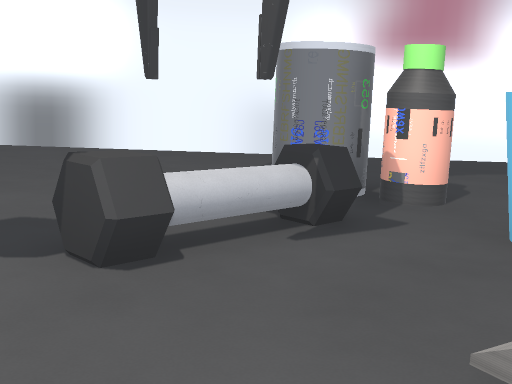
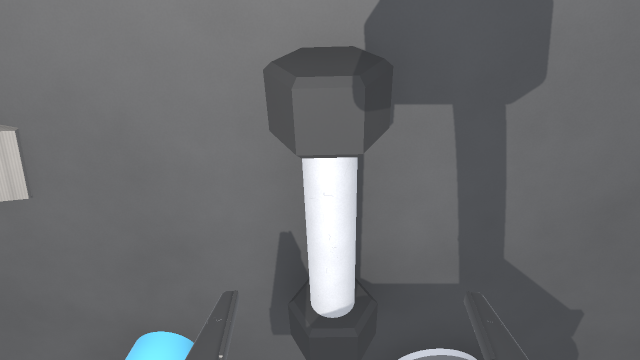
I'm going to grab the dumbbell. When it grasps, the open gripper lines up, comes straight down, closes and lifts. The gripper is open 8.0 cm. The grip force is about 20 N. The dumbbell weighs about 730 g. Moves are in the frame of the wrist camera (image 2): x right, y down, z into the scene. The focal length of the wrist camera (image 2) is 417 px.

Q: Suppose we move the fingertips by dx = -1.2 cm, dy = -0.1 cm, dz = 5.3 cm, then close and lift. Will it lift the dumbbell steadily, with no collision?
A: No.
